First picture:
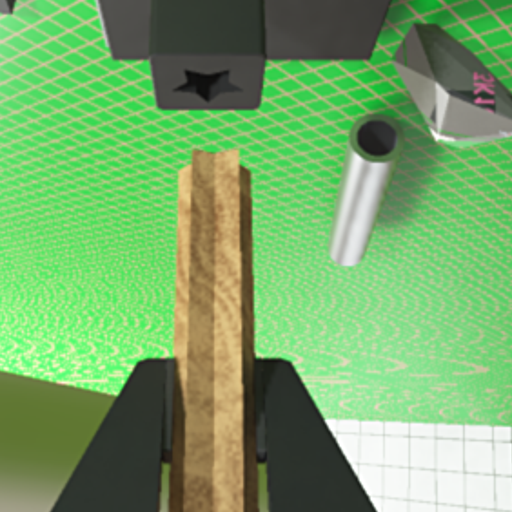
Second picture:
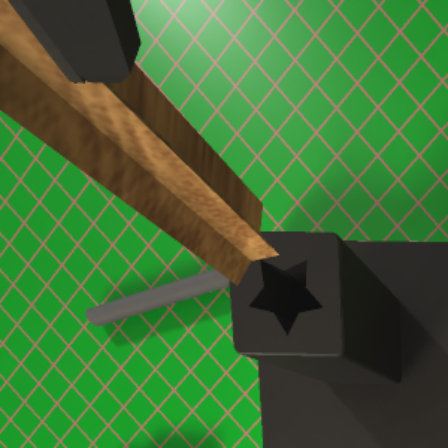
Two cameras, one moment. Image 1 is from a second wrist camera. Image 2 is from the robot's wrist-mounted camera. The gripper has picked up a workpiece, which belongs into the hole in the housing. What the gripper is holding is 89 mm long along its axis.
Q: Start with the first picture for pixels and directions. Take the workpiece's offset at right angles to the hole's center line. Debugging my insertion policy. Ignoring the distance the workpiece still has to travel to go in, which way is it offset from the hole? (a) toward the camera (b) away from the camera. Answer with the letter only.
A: a
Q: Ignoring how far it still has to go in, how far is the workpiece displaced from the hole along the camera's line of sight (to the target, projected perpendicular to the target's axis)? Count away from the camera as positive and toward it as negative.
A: -3 mm
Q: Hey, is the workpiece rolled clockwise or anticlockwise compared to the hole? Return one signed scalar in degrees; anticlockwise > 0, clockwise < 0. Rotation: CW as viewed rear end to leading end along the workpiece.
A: 0
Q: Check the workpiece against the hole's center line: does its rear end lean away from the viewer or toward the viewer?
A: toward
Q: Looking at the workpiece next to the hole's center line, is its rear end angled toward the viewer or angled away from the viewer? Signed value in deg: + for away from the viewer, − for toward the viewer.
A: -6
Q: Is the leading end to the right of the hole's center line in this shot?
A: yes
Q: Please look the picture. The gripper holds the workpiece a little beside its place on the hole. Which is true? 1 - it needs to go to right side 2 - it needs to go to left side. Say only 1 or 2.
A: 2
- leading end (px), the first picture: (215, 162)
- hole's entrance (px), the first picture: (207, 85)
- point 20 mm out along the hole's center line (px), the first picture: (207, 173)
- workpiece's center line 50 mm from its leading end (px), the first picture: (213, 432)
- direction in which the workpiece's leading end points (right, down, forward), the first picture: [0.01, -0.85, 0.53]
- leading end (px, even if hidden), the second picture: (239, 242)
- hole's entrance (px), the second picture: (285, 294)
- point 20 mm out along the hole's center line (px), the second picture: (227, 258)
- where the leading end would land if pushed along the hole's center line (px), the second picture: (292, 279)
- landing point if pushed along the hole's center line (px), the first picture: (215, 78)
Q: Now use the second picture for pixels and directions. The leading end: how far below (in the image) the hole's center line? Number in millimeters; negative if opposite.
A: -3
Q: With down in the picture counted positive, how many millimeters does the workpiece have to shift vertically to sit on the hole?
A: 3 mm
